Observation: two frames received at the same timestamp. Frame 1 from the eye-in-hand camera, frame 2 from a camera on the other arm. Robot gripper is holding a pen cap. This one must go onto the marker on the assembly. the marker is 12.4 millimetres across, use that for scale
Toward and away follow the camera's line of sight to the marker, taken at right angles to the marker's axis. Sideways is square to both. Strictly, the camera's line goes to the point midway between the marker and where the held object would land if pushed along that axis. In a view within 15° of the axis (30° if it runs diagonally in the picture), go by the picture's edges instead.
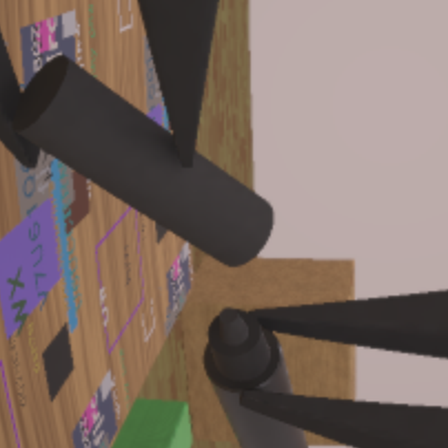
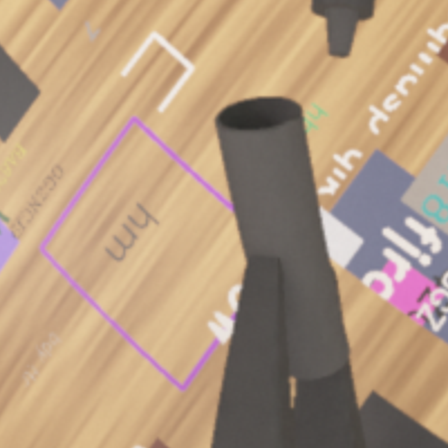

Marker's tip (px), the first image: (228, 315)
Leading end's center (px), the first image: (246, 233)
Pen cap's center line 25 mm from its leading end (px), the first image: (153, 171)
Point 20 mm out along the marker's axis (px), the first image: (210, 263)
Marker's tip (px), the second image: (339, 55)
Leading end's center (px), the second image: (258, 113)
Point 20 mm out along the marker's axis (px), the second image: (333, 171)
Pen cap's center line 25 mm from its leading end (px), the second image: (283, 240)
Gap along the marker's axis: 11.3 mm
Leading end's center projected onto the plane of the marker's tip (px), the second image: (263, 47)
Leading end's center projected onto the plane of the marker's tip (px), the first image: (253, 263)
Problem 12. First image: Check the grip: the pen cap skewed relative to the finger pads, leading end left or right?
Right
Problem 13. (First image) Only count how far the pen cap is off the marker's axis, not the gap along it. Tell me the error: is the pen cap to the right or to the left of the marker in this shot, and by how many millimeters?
To the right, 8.1 millimeters
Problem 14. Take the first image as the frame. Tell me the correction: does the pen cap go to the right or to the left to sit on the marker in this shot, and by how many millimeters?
To the left, 8.1 millimeters
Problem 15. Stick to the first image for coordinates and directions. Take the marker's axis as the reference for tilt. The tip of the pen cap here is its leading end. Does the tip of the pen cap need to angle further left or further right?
Further left
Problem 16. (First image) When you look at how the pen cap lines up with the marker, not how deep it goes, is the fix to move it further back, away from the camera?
No
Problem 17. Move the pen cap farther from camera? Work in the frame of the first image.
No
